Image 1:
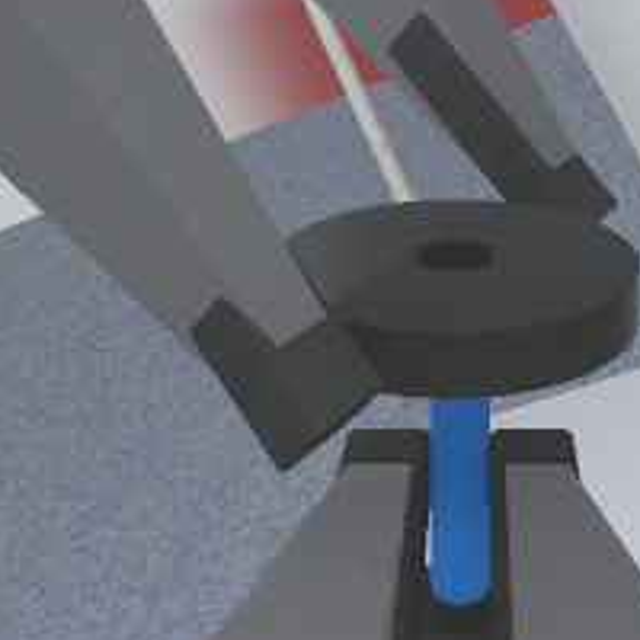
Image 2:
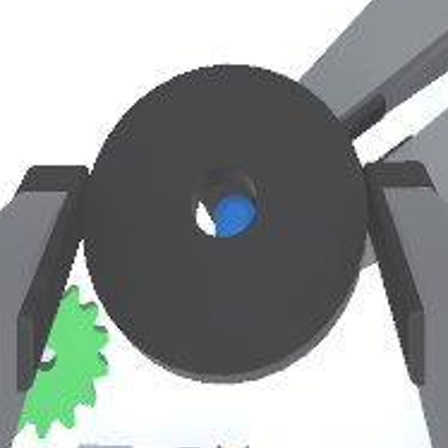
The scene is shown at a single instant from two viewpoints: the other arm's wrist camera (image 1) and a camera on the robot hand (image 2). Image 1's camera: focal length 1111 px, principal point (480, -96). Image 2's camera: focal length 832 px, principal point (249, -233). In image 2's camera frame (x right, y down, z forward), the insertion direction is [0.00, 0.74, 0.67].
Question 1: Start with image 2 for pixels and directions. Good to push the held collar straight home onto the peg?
Not yet. Tilt the held collar's rear end 5° to the right and 2° away from the viewer, pivoting on its leading end. Move the held collar 1 mm to the right and 1 mm away from the viewer. Then push it straight on.
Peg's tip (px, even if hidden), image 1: (459, 343)
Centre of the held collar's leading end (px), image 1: (454, 312)
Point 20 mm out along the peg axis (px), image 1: (458, 184)
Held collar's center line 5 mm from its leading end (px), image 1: (455, 271)
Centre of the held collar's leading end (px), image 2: (228, 215)
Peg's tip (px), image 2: (235, 214)
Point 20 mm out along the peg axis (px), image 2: (234, 163)
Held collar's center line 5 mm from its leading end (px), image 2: (225, 205)
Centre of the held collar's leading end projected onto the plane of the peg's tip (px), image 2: (228, 222)
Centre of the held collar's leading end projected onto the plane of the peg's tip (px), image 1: (455, 336)
